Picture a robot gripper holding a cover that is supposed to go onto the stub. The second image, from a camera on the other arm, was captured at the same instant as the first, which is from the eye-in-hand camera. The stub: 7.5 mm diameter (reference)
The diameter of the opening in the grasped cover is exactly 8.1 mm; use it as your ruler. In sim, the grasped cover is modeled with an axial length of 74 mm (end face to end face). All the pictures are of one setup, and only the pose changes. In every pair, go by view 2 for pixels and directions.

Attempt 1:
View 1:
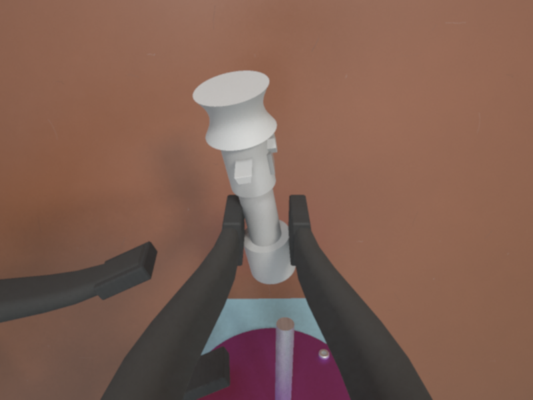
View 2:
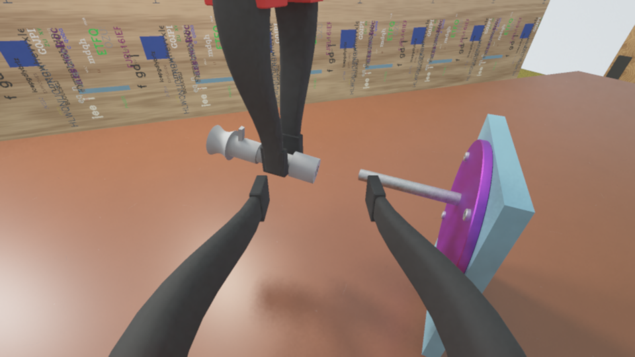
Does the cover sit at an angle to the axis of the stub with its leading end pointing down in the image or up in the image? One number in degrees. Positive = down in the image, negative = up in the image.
2

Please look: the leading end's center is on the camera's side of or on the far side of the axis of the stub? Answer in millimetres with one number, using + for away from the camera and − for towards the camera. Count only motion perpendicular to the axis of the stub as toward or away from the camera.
-3

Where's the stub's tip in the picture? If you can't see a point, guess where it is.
[359, 174]

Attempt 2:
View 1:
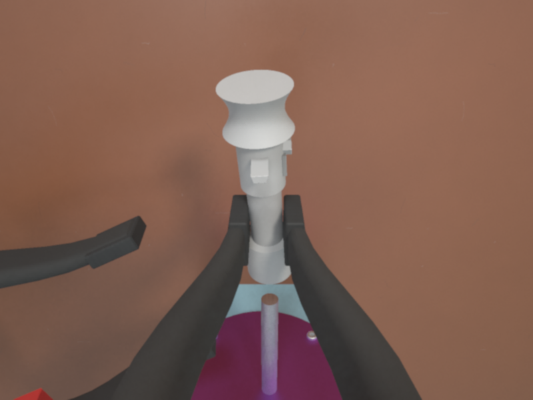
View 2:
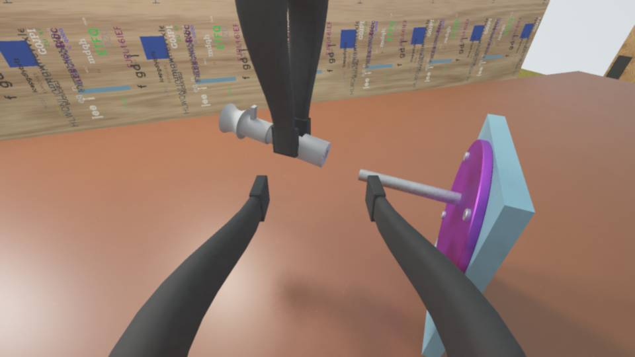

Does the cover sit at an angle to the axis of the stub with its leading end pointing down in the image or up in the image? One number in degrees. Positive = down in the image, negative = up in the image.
7

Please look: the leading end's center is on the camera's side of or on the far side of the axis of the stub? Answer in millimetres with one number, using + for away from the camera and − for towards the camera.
-4

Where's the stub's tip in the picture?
[359, 174]
